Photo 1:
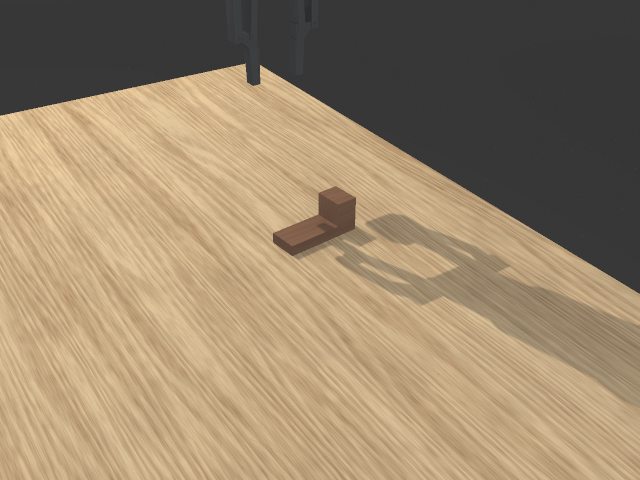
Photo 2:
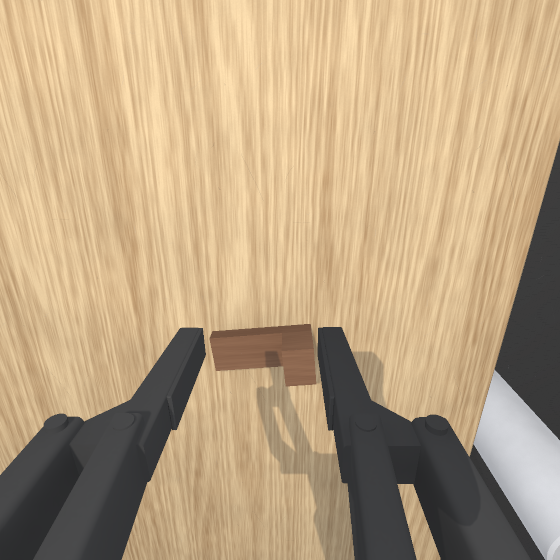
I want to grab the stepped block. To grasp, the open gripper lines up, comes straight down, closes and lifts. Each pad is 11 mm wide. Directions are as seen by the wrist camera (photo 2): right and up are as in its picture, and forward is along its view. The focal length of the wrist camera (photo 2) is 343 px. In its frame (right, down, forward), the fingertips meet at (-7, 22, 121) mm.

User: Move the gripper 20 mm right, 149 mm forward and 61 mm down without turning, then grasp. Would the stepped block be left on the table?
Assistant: Yes.

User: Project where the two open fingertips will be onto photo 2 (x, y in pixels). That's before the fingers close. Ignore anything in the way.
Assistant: (270, 384) and (321, 384)

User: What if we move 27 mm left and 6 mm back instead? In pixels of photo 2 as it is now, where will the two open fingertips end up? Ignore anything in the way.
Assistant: (120, 344) and (238, 344)

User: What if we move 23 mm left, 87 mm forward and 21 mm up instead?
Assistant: (197, 282) and (263, 281)

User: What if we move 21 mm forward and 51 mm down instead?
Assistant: (215, 454) and (312, 454)

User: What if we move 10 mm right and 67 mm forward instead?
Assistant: (249, 319) and (322, 319)

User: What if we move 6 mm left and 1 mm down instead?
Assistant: (187, 345) and (300, 345)

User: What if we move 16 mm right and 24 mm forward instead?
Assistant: (253, 331) and (348, 331)

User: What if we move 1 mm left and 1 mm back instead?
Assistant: (200, 341) and (313, 341)

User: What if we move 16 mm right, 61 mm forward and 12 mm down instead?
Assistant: (260, 343) and (335, 343)
